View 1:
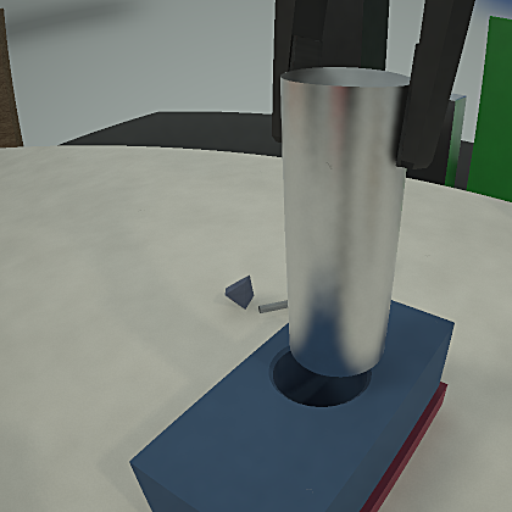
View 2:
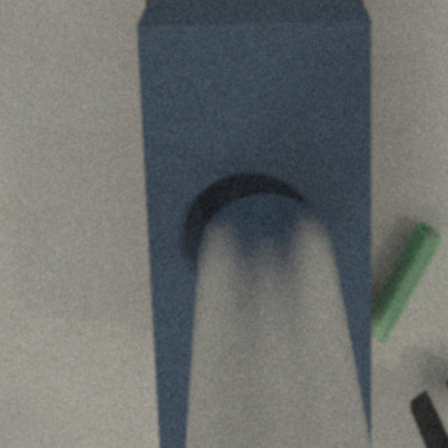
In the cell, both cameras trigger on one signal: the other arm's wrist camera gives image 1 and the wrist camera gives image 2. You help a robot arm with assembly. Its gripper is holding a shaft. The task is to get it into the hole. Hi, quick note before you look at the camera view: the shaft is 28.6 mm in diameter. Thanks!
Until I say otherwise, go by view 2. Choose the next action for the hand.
Swing the shaft's back end 4° closer to the camera, pivoting on its leading end. Shift the shaft 4 mm left and 3 mm farther from the camera. Then guide it straight in.
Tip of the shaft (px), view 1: (337, 342)
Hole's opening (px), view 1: (320, 370)
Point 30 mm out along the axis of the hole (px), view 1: (323, 287)
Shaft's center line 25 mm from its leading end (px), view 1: (340, 273)
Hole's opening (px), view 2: (249, 236)
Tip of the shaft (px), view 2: (265, 252)
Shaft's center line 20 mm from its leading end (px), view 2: (270, 328)
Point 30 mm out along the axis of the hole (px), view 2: (248, 337)
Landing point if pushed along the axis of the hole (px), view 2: (265, 223)
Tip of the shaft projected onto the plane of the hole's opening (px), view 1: (335, 368)
